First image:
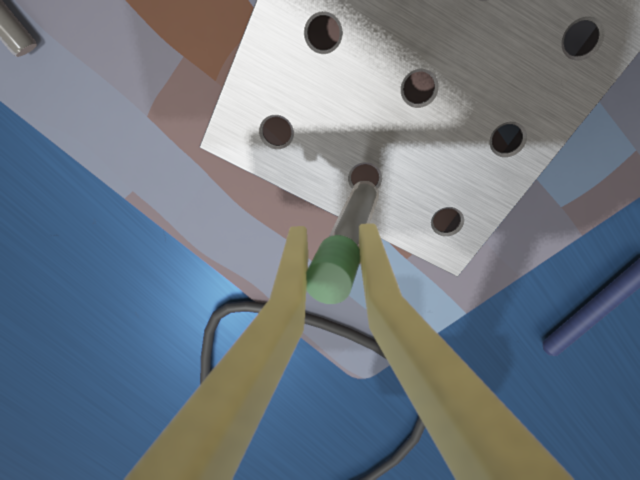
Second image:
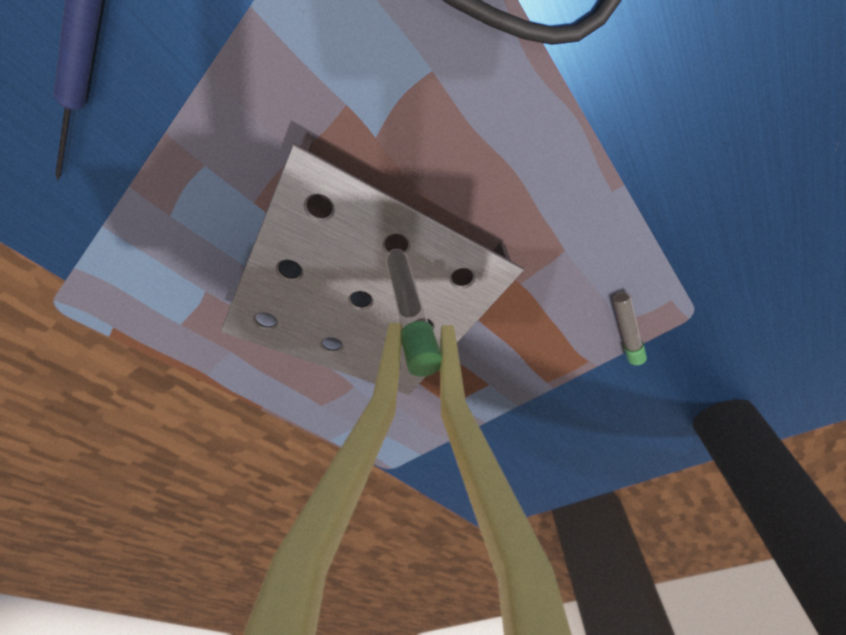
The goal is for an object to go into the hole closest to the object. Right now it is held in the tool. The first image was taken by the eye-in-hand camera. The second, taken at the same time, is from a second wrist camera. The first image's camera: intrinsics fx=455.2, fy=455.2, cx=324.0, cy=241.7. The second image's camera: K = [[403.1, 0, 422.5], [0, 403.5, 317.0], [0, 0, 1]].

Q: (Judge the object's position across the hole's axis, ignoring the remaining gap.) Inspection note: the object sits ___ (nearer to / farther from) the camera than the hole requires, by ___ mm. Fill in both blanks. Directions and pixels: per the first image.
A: Farther from, 1.1 mm

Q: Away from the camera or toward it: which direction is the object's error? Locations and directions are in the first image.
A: Away from the camera.

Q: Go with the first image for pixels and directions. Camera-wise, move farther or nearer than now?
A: Nearer

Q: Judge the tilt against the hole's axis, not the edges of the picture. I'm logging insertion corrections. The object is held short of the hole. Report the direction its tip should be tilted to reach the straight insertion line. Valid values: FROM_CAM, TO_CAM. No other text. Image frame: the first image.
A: TO_CAM

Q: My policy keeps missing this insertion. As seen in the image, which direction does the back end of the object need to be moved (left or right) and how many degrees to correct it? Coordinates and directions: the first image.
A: Right, 9 degrees
